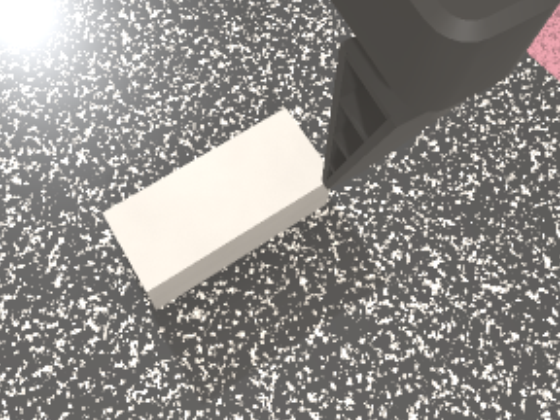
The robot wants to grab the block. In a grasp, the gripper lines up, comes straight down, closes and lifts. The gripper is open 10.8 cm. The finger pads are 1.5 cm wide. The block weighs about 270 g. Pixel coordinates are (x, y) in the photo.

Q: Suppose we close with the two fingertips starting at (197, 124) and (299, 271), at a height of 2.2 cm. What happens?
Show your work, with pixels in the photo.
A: Way in: clear.
The fingers overlap it by 2.9 cm from their tips.
Width at the pads: 4.9 cm
Once gripped, the pads press on it head-on.
Weight: about 270 g
Center of mass: (221, 208), 1.7 cm horizontally from the middle of where it's gripped
The pads can hold that.
Answer: It's held firmly, and lifts cleanly.
